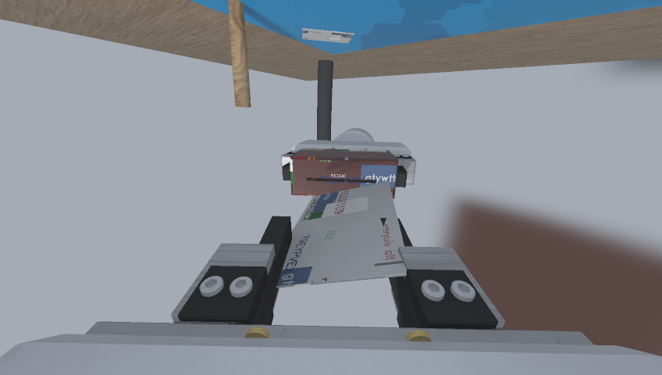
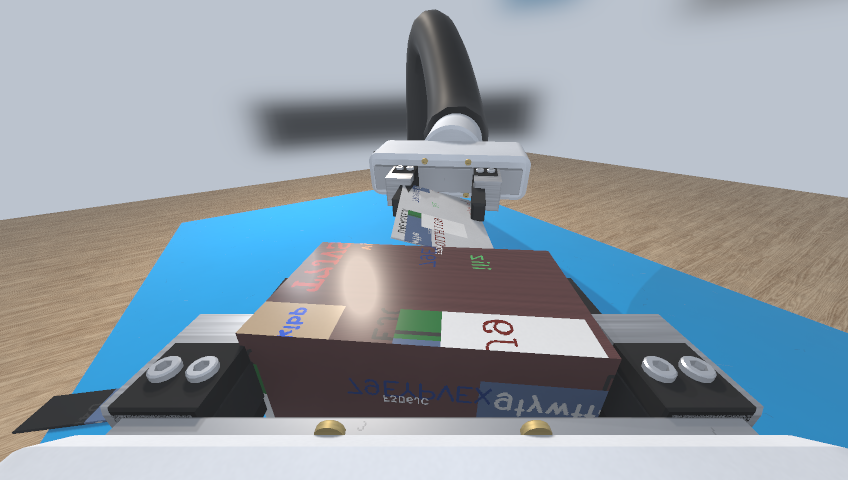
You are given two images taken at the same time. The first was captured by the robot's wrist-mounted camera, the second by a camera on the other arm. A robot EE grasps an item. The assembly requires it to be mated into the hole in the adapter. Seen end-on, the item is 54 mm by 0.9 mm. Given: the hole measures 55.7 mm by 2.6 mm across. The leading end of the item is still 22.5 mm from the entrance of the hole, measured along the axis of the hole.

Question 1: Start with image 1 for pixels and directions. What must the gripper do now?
Tilt the item's back end 4.6° to the right and 3.2° nearer to the camera, pivoting on its tip. Roll it 15.8° clockwise, as seen from its back end. Move the item 7 mm to the left. Then push it straight in.

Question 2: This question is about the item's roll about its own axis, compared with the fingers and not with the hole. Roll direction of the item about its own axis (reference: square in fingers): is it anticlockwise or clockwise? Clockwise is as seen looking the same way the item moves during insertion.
anticlockwise
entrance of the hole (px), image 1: (341, 180)
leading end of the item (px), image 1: (349, 189)
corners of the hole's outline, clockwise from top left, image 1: (306, 177), (376, 179), (376, 183), (306, 180)
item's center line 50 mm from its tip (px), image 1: (340, 227)
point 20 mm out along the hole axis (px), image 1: (340, 188)
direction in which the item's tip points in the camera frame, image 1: [0.16, -0.35, 0.92]
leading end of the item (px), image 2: (446, 251)
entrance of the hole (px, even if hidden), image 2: (429, 276)
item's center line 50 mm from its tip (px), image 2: (441, 211)
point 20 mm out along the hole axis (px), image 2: (432, 253)
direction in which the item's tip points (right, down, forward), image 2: [-0.01, 0.47, -0.88]
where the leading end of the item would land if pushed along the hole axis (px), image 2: (445, 277)
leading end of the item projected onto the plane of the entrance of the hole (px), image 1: (349, 180)
